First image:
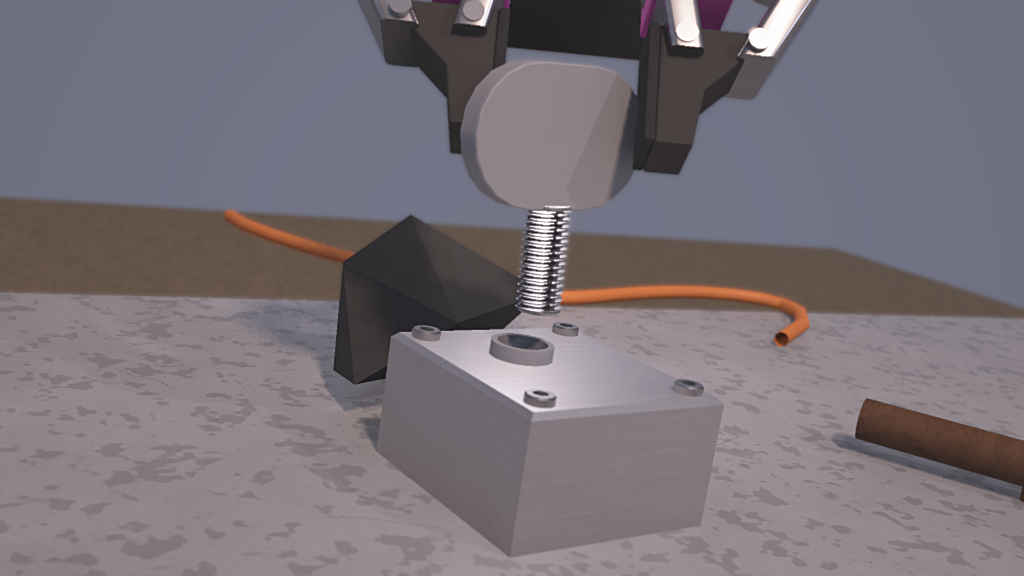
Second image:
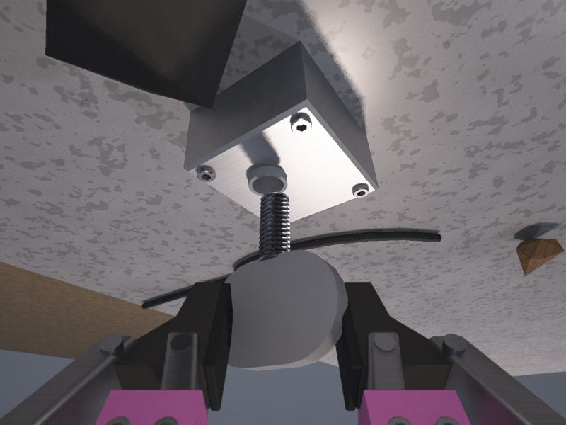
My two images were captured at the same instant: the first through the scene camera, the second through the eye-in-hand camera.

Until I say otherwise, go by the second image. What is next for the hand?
Tilt the gripped screw's tail end 3° right, pivoting on its tip. Move the gripped screw 2 mm left and 2 mm away from the camera. Then guide it straight in.
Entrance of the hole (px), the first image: (522, 342)
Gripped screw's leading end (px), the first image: (538, 310)
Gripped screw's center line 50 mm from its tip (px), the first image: (562, 74)
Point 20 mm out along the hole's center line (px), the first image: (536, 251)
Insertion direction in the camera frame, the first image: [-0.14, 0.97, 0.21]
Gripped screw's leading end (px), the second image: (275, 198)
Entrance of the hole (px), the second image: (268, 185)
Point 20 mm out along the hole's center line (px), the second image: (269, 236)
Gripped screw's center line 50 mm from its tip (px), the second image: (273, 358)
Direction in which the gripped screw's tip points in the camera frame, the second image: [0.00, -0.85, 0.52]
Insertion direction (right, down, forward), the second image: [-0.05, -0.85, 0.52]
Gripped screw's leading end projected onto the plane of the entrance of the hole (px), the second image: (274, 182)
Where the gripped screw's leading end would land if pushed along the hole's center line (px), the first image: (533, 341)
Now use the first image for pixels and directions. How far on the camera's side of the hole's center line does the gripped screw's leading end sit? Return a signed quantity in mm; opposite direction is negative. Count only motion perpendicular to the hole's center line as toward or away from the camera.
-2
